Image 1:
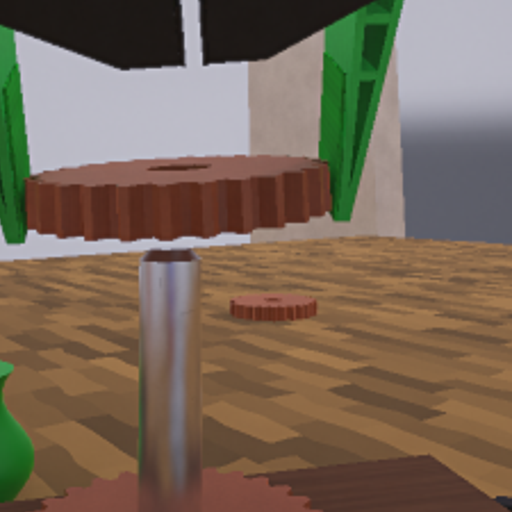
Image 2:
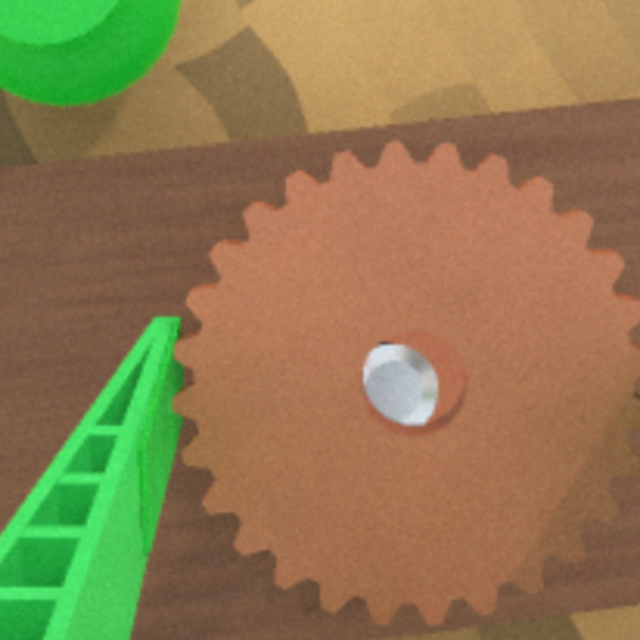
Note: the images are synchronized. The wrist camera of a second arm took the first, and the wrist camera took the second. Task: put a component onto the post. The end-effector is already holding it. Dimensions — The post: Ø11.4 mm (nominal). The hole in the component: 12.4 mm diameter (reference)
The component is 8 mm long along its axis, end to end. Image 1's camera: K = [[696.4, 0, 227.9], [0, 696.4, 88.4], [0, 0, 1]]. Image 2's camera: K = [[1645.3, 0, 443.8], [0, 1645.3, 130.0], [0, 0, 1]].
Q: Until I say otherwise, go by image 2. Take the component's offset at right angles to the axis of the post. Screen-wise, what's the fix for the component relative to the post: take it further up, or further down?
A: Take it further down on the screen.
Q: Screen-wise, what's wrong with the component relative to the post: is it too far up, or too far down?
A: It's too far up on the screen.
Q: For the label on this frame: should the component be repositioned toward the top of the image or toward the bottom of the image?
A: Bottom
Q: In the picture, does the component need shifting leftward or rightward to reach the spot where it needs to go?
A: It needs shifting leftward.
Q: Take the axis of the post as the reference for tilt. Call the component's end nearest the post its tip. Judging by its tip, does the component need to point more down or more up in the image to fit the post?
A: down
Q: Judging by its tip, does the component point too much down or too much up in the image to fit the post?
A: up
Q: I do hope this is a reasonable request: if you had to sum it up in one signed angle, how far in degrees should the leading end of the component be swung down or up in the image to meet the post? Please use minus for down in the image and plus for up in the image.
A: -6.6°
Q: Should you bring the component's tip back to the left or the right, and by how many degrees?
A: The left, 2.8°
